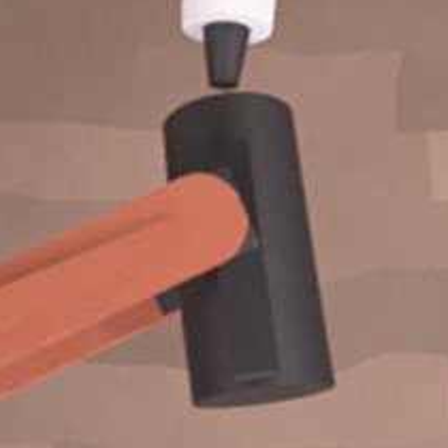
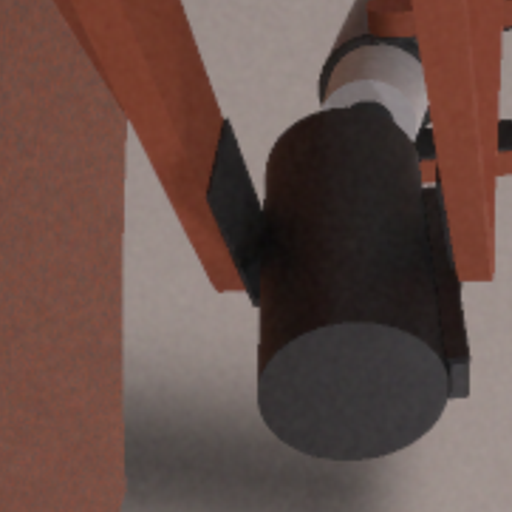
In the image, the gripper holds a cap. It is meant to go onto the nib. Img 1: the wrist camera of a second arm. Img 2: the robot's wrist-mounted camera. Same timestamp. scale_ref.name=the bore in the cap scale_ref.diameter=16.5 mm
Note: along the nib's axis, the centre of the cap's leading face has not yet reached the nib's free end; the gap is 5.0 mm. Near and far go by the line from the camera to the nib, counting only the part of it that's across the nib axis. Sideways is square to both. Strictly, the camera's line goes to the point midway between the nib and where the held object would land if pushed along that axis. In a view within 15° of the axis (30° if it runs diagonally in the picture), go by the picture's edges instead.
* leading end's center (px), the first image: [227, 121]
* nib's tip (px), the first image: [223, 85]
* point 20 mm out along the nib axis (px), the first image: [217, 220]
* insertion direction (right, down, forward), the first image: [0.00, -0.98, 0.18]
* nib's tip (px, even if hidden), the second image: [359, 151]
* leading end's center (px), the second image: [342, 172]
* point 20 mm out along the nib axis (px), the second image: [338, 219]
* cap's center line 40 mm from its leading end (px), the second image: [353, 391]
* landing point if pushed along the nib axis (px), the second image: [347, 156]
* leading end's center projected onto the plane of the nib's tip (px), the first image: [229, 89]
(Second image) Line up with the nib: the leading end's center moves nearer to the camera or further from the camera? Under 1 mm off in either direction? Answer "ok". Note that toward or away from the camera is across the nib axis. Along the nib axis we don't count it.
nearer
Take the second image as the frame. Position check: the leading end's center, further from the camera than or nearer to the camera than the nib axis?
further
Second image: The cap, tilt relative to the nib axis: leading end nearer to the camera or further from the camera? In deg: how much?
nearer, 6 degrees
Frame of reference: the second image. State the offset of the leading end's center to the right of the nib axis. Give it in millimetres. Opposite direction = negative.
-1
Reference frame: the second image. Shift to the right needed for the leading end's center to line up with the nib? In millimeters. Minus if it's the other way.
1
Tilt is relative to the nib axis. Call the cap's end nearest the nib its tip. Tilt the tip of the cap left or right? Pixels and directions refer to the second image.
Right
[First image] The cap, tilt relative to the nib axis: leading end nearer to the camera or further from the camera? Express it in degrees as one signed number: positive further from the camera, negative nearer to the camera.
10
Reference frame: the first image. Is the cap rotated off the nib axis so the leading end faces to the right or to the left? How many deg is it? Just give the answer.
left, 8 degrees
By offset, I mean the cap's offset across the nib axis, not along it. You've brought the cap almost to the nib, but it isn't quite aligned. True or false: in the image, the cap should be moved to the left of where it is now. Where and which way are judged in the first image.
True
